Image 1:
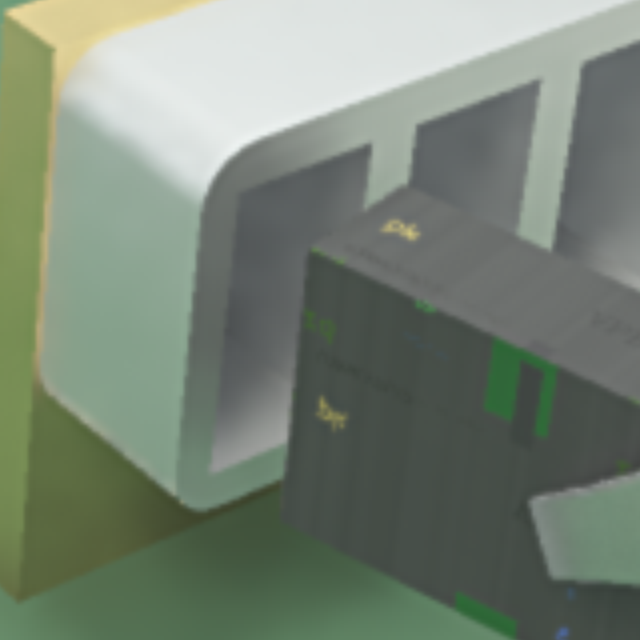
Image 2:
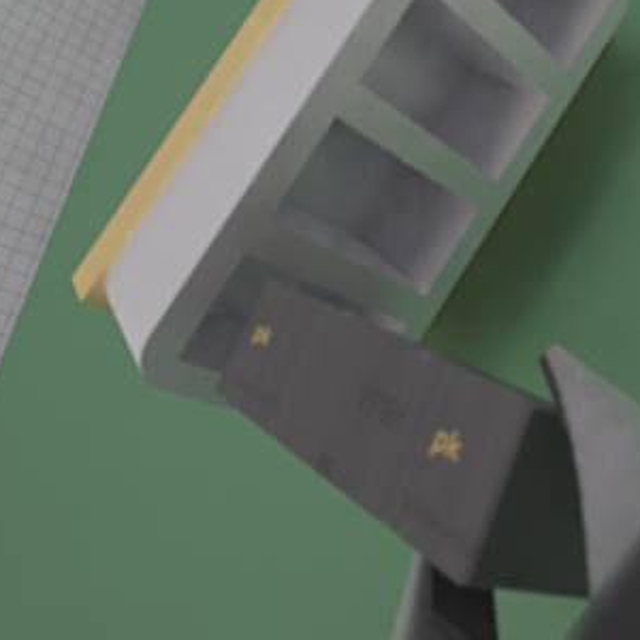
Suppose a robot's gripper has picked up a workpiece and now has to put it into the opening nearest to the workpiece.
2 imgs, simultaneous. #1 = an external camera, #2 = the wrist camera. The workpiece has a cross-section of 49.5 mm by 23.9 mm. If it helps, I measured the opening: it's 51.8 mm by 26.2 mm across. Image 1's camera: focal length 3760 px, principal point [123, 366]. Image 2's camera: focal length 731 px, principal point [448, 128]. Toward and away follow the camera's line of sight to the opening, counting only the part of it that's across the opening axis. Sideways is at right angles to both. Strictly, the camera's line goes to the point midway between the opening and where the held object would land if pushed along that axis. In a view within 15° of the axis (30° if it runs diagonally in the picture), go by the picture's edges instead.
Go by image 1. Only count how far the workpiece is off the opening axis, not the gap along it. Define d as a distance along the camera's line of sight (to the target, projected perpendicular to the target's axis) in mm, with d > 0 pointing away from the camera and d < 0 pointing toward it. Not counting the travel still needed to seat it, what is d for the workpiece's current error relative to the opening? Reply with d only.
2
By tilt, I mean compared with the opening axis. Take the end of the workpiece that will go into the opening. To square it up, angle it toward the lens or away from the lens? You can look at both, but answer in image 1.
Away from the lens
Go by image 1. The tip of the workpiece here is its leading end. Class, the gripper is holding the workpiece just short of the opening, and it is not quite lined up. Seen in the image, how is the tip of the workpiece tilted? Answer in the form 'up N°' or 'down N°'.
down 10°
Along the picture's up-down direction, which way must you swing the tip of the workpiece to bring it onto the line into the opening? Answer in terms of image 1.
Upward
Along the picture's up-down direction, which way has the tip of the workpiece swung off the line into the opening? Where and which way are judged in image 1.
Downward
